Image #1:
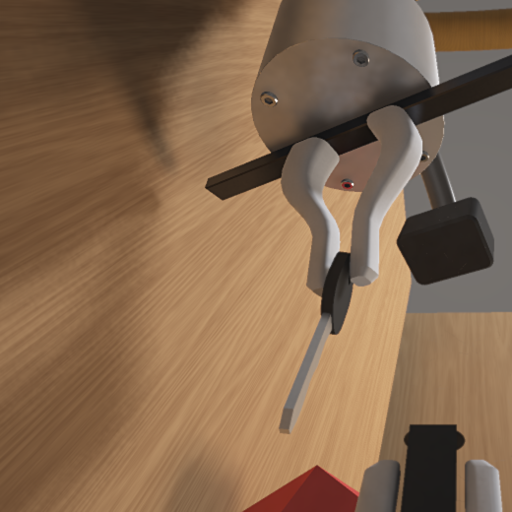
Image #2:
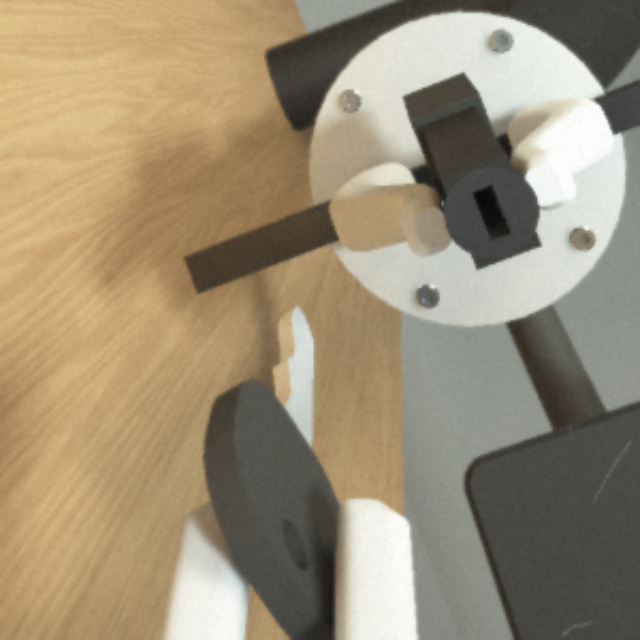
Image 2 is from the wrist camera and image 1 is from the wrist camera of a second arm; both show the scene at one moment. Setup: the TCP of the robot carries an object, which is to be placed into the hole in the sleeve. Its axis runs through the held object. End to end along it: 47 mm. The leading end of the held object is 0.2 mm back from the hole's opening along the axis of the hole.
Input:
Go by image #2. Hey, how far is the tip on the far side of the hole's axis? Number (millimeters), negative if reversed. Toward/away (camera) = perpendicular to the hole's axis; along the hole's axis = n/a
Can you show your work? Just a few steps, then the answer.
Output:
Image #2: tip at [295, 315], hole at [491, 213]
Image #1: tip at [284, 431], hole at [434, 440]
Let g be the gap along the axis, d the offset away from image #2's camera, and s the offset to the right in image #2
s ≈ -26.8 mm
In image #2 it looks 1.6 mm out along the axis: 0.37 g + 0.88 d + 0.3 s = 1.6
In image #1 it looks 0.9 mm out along the axis: 0.91 g + 0.4 d + 0.13 s = 0.9
Solving: g = 0.0 mm, d = 11.0 mm
So: 11.0

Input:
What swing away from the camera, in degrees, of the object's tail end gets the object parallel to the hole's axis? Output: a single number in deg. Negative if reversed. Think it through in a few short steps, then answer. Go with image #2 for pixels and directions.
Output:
Tip at [295, 315]
30 mm back along its center line: [286, 454]
If it were straight, that would be at [276, 459]
The difference has a component of 3.6 px toward the camera
At about 9.49 px/mm, that's 3.6 / 9.49 = 0.4 mm
Its tail end leans asin(0.4 / 30) = 1° that way, so its tip points away from the camera
So: 1

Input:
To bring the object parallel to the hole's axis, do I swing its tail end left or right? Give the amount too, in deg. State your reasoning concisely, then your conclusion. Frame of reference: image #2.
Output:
Tip at [295, 315]
30 mm back along its center line: [286, 454]
If it were straight, that would be at [276, 459]
The difference has a component of 10.6 px right
At about 10.33 px/mm, that's 10.6 / 10.33 = 1.0 mm
Its tail end leans asin(1.0 / 30) = 2° that way, so its tip points left
So: left, 2 degrees

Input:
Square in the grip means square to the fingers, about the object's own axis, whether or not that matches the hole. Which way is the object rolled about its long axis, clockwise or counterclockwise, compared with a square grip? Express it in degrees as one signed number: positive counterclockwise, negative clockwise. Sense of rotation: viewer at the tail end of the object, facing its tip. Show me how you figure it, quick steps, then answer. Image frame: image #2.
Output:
Across its tip, its midline runs from [288, 319] to [301, 312]
Square in the fingers, that would run from [287, 315] to [302, 315]
So it's rolled about 30° counterclockwise
So: 30

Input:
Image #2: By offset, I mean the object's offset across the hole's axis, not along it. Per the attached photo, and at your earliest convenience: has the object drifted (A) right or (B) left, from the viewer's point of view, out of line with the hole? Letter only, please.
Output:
B

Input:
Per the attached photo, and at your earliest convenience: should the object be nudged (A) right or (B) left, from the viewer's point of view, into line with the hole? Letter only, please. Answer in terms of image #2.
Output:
A

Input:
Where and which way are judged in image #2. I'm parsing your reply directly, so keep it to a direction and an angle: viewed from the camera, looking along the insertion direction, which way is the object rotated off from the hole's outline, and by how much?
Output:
counterclockwise 9°

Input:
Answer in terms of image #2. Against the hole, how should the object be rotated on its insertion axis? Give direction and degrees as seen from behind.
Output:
Clockwise 9°
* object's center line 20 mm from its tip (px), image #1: [317, 345]
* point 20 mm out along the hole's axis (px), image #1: [439, 355]
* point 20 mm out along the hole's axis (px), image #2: [523, 278]
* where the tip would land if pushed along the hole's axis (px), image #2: [295, 315]
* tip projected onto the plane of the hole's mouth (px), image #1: [284, 432]
